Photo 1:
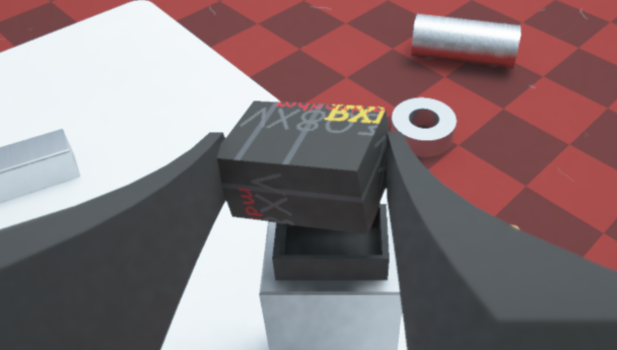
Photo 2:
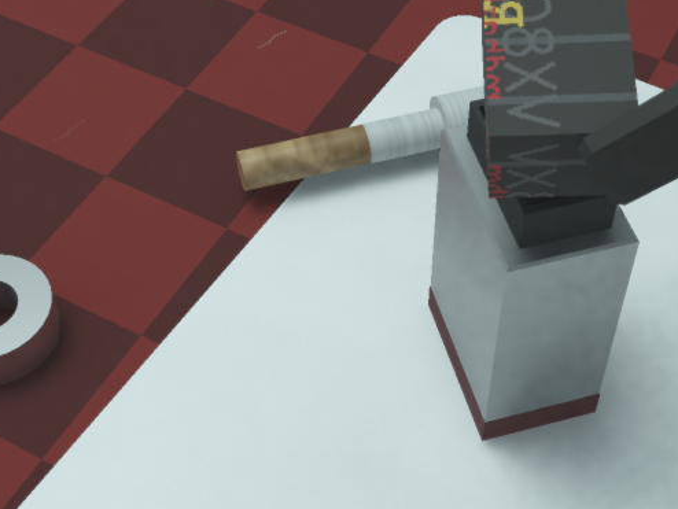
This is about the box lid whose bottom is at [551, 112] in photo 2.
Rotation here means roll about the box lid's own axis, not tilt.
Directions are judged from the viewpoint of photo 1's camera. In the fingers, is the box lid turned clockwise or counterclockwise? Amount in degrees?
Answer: Clockwise, 18 deg

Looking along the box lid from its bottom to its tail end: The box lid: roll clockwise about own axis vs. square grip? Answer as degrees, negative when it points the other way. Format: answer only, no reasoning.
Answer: -18

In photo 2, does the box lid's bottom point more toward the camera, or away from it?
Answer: Away
